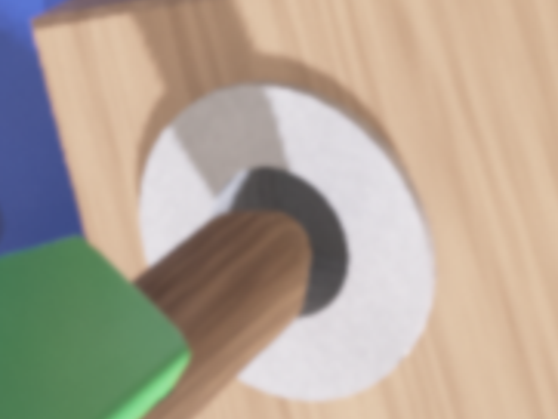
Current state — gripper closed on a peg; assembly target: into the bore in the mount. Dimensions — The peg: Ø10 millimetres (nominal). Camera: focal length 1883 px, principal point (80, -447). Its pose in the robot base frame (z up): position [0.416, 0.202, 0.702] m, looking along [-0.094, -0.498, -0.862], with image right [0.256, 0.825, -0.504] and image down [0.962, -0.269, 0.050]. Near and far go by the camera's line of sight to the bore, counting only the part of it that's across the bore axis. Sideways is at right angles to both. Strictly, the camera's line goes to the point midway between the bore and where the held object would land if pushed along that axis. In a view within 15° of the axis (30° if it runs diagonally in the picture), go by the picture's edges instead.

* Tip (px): (278, 246)
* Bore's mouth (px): (278, 242)
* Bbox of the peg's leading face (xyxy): [246, 210, 310, 281]
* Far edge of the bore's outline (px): (230, 284)
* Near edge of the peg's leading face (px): (300, 226)
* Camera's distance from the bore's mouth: 16.6 cm
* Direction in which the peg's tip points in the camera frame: [0.50, -0.04, 0.86]
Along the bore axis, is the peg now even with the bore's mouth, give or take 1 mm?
Yes
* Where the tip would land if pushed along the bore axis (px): (279, 245)
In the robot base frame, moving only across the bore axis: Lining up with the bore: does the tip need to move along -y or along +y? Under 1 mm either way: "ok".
ok
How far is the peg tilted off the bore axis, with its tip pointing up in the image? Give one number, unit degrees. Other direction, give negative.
-0.1
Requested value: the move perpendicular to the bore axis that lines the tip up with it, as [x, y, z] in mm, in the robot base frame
[-0.2, 0.0, 0.0]
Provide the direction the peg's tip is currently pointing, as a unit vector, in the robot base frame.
[0.00, 0.00, -1.00]
